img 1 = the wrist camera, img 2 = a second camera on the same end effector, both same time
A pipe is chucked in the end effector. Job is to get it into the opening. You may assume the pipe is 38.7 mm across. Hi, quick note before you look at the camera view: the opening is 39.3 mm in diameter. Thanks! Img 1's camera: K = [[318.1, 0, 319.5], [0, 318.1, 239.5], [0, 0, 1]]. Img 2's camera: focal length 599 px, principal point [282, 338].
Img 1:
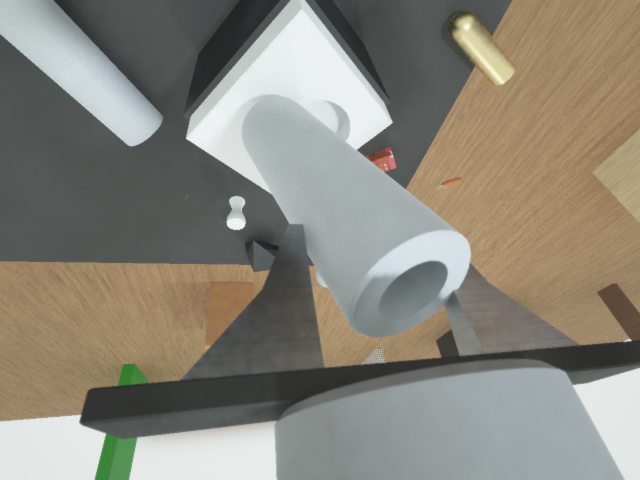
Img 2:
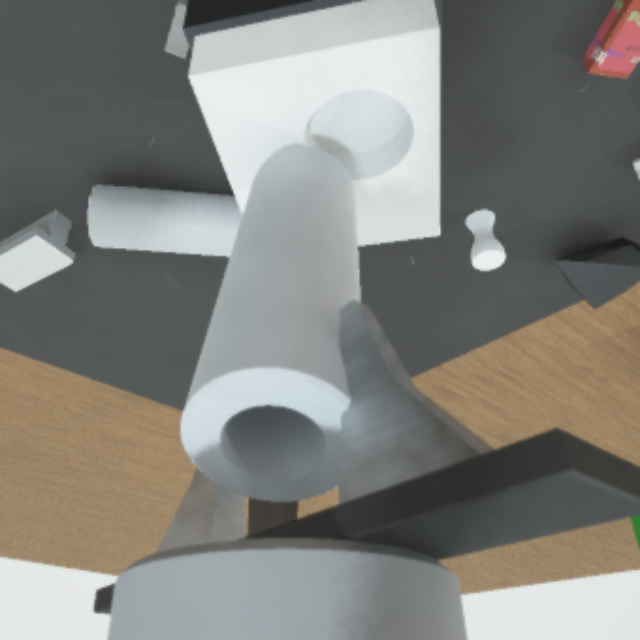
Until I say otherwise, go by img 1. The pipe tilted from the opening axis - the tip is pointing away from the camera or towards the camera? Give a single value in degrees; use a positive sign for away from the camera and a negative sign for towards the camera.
12

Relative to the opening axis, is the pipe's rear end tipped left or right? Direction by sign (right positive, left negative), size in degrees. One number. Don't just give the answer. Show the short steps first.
Tip at [277, 133]
50 mm back along its center line: [311, 172]
If it were straight, that would be at [281, 198]
The difference has a component of 33.6 px right
At about 2.25 px/mm, that's 33.6 / 2.25 = 14.9 mm
Its rear end leans asin(14.9 / 50) = 17° that way, so its tip points left
So: 17

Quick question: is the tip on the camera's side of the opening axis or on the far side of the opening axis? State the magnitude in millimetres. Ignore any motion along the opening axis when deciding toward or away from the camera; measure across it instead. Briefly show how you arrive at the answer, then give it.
Img 1: tip at [277, 133], opening at [318, 131]
Img 2: tip at [302, 198], opening at [358, 138]
Let g be the gap along the axis, d the offset away from img 1's camera, and s the offset to the right in img 1
s ≈ -23.6 mm
In img 1 it looks -3.2 mm out along the axis: 0.57 g + 0.82 d + 0.08 s = -3.2
In img 2 it looks -21.9 mm across the axis (right is positive): 0.82 d + 0.57 s = -21.9
Solving: g = 12.5 mm, d = -10.3 mm
So: camera's side, 10.3 mm
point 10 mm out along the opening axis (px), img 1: [320, 141]
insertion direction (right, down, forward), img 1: [-0.12, -0.79, 0.60]
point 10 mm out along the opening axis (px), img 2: [359, 157]
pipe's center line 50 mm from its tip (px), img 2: [294, 265]
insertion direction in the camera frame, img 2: [0.02, -0.84, 0.54]
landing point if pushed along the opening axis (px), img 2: [302, 174]
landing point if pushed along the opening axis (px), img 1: [276, 120]

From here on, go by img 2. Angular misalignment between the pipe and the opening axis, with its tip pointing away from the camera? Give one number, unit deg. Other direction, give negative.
21

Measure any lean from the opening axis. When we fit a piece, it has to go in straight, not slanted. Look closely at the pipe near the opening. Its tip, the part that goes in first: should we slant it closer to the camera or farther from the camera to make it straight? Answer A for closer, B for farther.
A
